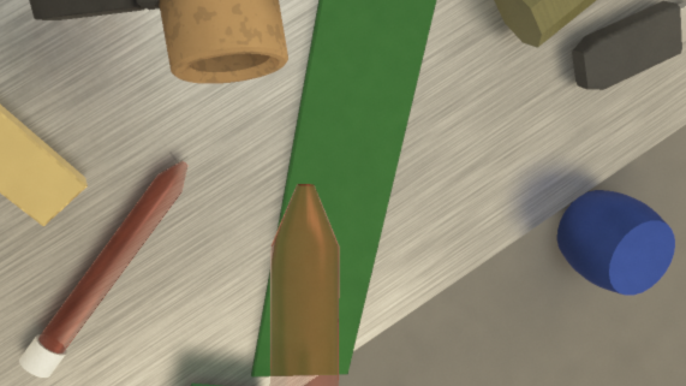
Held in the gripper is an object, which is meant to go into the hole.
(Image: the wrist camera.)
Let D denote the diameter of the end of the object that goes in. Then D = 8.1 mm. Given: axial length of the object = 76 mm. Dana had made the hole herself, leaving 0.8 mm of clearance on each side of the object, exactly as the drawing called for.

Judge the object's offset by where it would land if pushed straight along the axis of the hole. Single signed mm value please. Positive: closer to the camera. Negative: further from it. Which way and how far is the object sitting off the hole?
4.4
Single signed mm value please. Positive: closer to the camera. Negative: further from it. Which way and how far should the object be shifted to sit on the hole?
-4.4
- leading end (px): [305, 184]
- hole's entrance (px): [231, 68]
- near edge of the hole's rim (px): [227, 57]
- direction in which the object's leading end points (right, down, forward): [0.01, -1.00, -0.03]
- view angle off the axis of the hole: 75°
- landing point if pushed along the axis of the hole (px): [283, 51]
